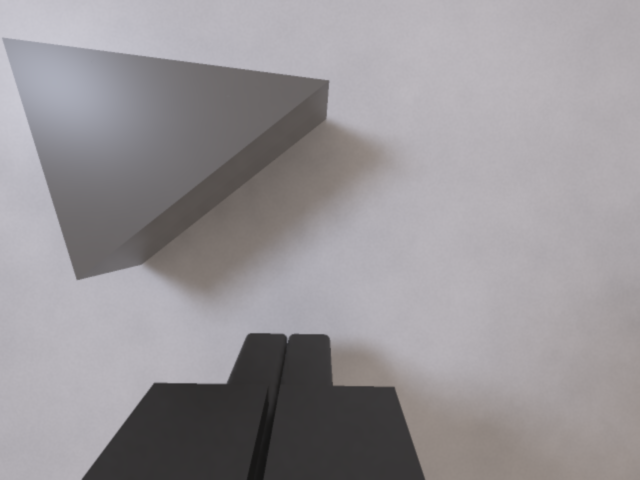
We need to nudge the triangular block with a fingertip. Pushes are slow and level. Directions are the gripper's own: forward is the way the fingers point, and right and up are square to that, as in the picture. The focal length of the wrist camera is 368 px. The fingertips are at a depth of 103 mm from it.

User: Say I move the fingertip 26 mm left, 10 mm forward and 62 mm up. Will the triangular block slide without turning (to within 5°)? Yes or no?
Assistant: No

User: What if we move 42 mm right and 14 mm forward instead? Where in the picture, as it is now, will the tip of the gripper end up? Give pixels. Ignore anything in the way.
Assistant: (426, 344)
